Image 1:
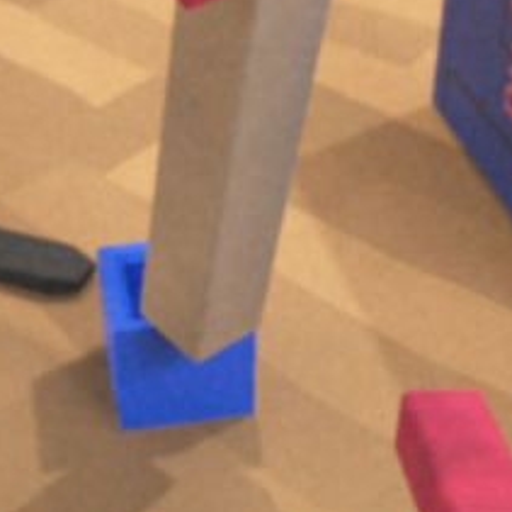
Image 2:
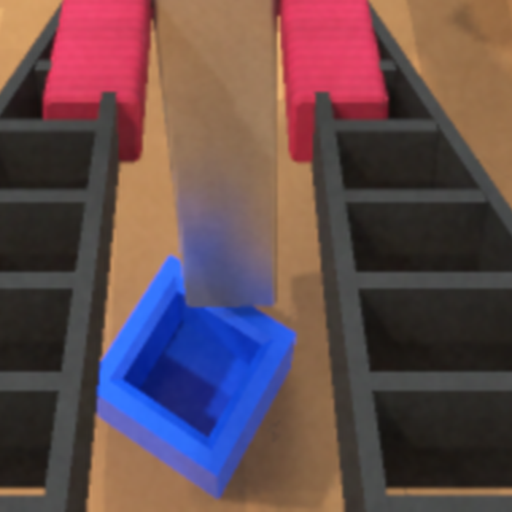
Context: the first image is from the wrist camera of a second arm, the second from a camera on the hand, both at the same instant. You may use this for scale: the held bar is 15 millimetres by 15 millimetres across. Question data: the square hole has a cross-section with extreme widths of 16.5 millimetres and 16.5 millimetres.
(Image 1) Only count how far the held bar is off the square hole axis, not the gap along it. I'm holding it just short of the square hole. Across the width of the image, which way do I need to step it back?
To the left.
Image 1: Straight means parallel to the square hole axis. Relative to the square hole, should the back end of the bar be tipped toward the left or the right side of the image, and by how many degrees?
Toward the left side, 7 degrees
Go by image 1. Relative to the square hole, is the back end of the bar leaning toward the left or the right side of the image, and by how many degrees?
Toward the right side, 7 degrees
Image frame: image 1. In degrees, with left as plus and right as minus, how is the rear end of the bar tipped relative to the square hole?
-7°
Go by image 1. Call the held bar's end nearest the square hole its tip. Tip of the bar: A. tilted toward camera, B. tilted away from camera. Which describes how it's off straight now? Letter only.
B
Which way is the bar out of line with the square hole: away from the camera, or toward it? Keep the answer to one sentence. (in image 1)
It is out of line toward the camera.
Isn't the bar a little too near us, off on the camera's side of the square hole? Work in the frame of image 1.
Yes
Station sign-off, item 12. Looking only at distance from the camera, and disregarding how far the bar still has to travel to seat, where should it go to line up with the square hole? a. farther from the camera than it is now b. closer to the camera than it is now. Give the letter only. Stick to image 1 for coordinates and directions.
a
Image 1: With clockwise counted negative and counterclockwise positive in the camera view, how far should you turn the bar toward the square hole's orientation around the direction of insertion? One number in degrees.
-32°
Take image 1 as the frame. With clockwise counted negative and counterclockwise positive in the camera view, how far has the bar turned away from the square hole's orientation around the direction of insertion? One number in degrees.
+32°
